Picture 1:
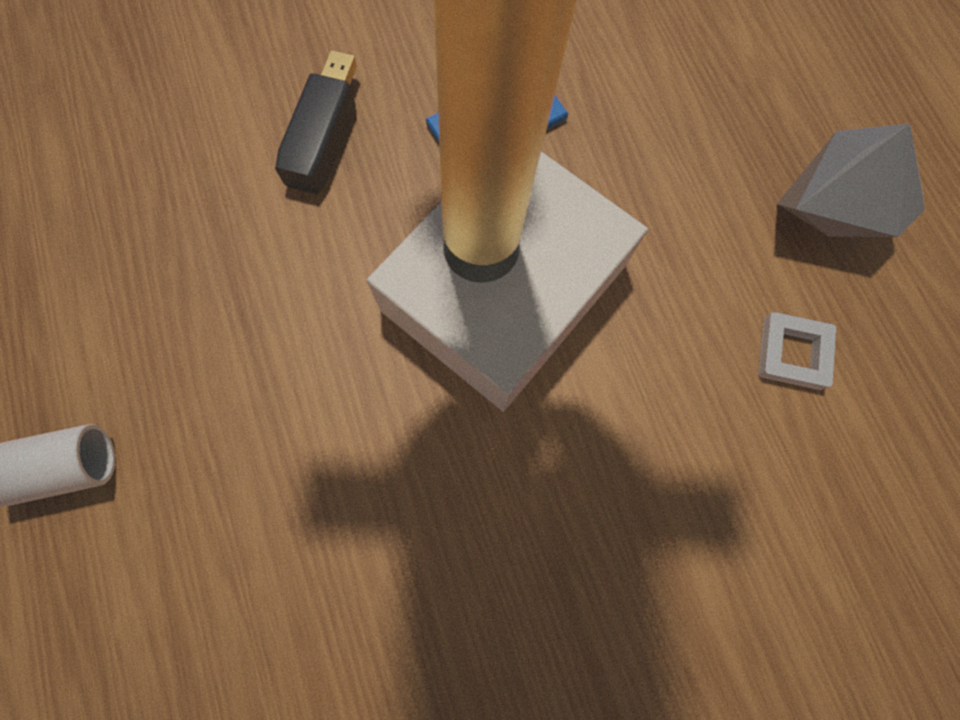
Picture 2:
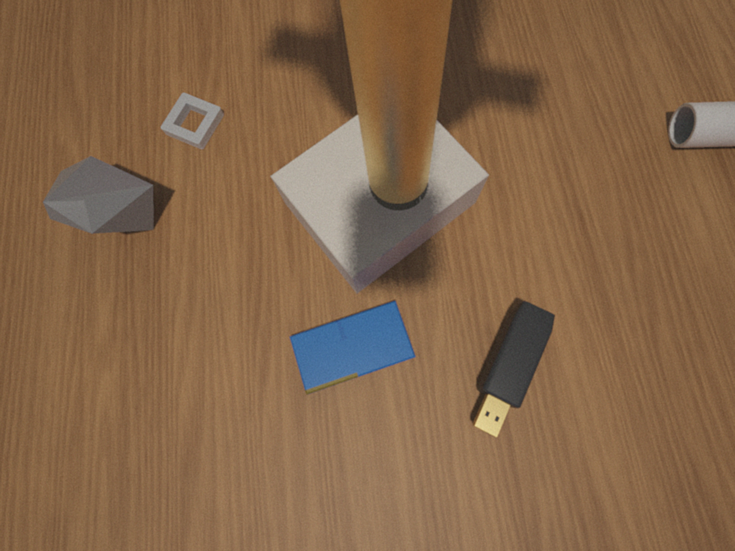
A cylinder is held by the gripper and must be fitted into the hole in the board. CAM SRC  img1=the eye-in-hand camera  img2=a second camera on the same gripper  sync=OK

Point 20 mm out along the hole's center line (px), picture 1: (482, 209)
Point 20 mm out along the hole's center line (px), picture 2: (400, 154)
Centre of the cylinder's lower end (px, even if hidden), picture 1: (481, 232)
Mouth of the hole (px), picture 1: (481, 247)
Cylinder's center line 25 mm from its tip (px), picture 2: (397, 138)
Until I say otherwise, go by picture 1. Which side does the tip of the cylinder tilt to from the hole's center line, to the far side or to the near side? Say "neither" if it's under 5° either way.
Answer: neither
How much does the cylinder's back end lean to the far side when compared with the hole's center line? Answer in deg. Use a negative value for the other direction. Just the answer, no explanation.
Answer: 1
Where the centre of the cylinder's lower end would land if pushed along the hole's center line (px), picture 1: (481, 243)
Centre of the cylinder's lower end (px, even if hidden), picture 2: (398, 178)
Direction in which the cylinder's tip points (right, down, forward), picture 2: [0.07, 0.24, 0.97]
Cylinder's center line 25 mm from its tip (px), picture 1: (487, 177)
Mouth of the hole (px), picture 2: (398, 183)
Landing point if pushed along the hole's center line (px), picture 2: (397, 186)
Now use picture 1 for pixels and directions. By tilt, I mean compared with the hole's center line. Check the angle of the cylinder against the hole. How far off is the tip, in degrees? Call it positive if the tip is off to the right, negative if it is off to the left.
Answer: -2°
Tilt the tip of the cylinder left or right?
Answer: Right
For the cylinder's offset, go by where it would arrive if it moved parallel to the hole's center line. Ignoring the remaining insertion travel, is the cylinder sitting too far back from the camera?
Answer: Yes.
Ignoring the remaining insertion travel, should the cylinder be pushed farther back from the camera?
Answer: No.
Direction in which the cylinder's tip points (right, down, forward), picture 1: [-0.04, 0.27, 0.96]
